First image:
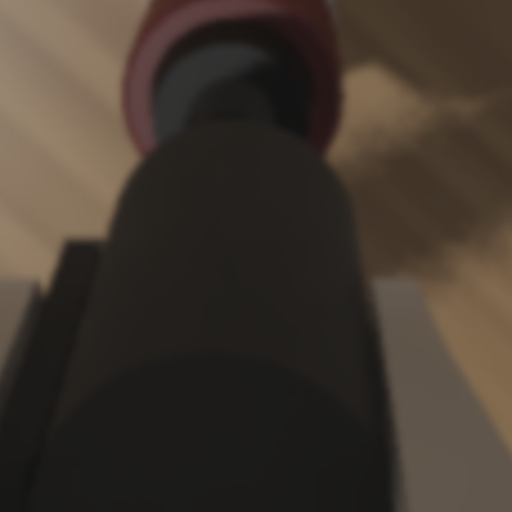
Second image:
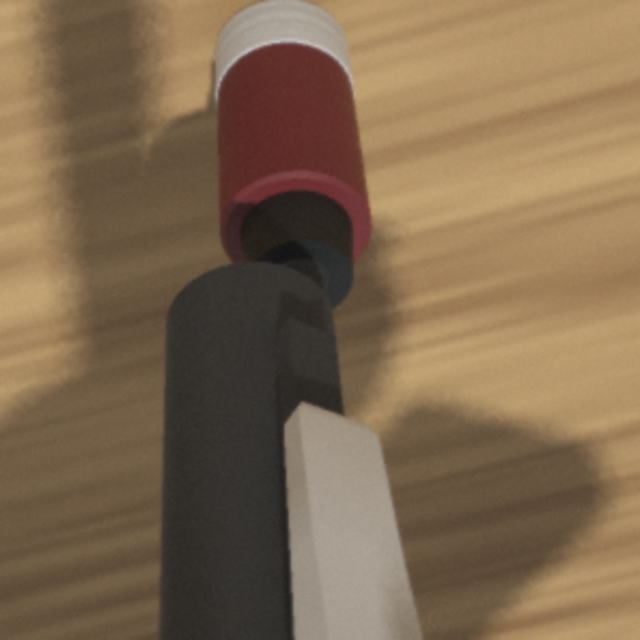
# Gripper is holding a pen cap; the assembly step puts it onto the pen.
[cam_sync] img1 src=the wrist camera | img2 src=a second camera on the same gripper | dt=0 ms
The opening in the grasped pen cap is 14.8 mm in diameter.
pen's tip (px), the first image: [229, 136]
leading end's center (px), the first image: [233, 237]
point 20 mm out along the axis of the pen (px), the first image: [222, 208]
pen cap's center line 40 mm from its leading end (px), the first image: [217, 445]
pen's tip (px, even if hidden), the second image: [303, 313]
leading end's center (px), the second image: [250, 322]
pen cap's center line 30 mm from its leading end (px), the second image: [260, 558]
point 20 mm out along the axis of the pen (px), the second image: [315, 455]
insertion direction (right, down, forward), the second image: [-0.07, -0.54, 0.84]
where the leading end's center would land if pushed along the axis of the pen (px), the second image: [248, 295]
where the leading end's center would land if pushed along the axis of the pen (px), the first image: [234, 222]
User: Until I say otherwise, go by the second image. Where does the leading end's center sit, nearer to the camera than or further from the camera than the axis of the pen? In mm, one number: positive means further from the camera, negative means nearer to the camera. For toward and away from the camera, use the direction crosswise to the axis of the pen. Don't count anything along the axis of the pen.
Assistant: -3.2
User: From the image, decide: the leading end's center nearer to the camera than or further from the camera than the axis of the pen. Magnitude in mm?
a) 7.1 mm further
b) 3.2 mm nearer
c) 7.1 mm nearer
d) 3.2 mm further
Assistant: b
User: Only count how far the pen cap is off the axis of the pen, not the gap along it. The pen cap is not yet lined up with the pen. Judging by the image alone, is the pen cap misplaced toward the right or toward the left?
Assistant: Toward the left
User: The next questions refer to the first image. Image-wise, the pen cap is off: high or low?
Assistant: Low
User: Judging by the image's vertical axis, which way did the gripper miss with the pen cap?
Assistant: Down
